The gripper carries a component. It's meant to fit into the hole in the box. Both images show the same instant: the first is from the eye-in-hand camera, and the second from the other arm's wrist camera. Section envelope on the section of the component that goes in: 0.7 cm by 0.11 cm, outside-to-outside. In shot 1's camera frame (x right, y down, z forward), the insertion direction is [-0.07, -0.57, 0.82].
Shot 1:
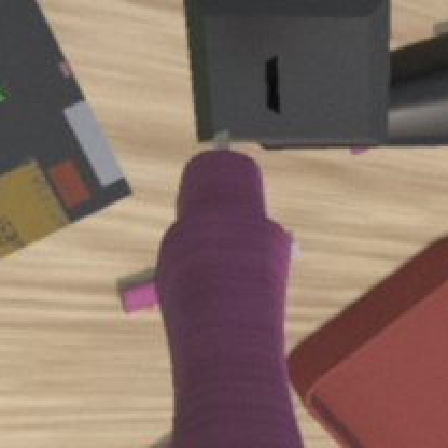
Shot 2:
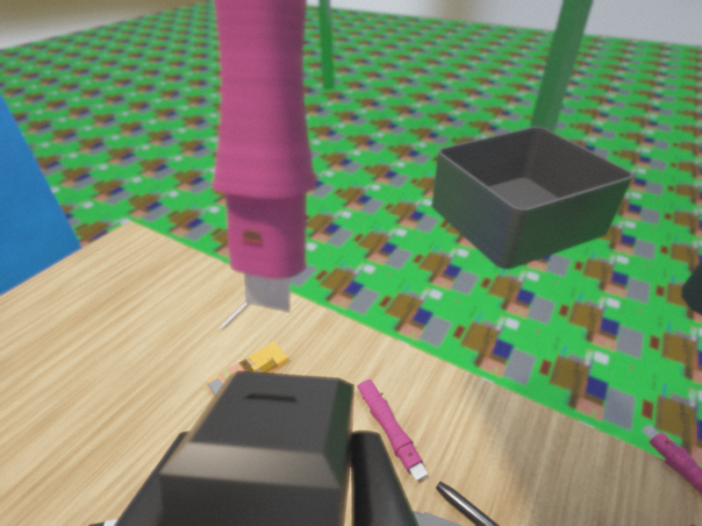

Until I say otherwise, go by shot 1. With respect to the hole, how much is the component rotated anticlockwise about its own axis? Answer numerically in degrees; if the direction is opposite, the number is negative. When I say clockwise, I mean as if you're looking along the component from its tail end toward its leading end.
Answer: -14
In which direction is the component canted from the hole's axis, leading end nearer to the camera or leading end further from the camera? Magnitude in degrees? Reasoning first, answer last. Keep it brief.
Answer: If it were straight, the component would be seen about 36° from end-on
It's seen about 34° from end-on
Its tail end leans 36 - 34 = 2° nearer to the camera, so its leading end points further from the camera
So: further, 2°
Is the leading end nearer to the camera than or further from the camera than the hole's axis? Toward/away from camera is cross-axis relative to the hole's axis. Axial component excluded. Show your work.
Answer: Shot 1: leading end at (216, 157), hole at (272, 85)
Shot 2: leading end at (269, 306), hole at (272, 397)
Let g be the gap along the axis, d the offset away from shot 1's camera, and s the offset to the right in shot 1
s ≈ -4.6 mm
In shot 1 it looks 7.8 mm out along the axis: 0.53 g + 0.85 d + 0.03 s = 7.8
In shot 2 it looks 12.3 mm out along the axis: 0.86 g + 0.21 d - 0.47 s = 12.3
Solving: g = 11.2 mm, d = 2.3 mm
So: further
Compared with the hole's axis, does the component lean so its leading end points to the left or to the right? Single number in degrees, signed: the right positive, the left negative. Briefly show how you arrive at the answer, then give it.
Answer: Leading end at (216, 157)
30 mm back along its center line: (229, 373)
If it were straight, that would be at (177, 383)
The difference has a component of 50.6 px to the right
At about 13.21 px/mm, that's 50.6 / 13.21 = 3.8 mm
Its tail end leans asin(3.8 / 30) = 7° that way, so its leading end points to the left
So: -7
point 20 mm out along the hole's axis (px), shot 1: (259, 198)
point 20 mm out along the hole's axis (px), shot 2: (270, 253)
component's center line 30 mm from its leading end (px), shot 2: (263, 73)
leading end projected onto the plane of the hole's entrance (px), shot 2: (270, 378)
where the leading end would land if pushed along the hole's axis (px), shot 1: (226, 97)
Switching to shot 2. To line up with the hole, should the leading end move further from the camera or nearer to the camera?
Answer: nearer
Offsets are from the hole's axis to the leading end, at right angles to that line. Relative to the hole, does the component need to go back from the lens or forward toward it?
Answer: Forward toward the lens, 5.2 mm.
